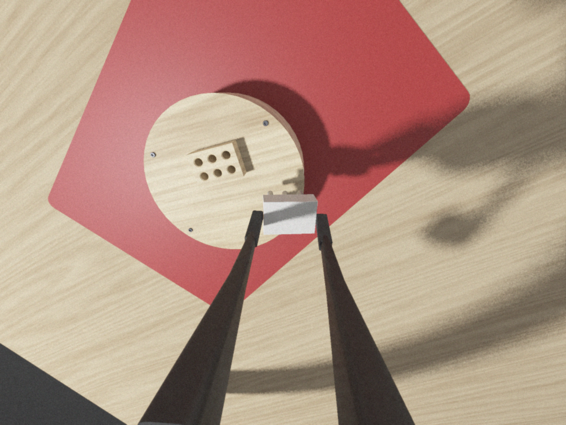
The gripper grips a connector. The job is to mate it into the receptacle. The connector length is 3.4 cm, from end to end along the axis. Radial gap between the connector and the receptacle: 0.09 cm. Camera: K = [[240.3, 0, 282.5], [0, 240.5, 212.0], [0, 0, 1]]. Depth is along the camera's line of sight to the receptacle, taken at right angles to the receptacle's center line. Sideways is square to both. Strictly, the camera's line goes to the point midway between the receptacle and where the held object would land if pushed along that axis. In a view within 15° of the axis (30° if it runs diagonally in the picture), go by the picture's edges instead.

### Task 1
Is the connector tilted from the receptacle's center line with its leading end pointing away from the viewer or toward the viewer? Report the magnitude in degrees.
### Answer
Away, 6.7 degrees
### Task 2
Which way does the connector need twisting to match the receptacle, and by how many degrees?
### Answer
Counterclockwise, 16.9°
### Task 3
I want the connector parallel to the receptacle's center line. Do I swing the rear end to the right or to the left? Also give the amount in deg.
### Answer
Left, 7.9 degrees
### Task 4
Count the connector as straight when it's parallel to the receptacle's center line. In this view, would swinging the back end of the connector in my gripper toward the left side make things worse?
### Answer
No
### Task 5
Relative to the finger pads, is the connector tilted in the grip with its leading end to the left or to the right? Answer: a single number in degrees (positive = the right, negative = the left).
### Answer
-8.9
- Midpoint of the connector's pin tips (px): (284, 200)
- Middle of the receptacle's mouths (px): (214, 166)
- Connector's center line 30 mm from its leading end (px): (289, 215)
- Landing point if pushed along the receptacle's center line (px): (284, 198)
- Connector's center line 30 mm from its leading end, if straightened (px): (282, 217)
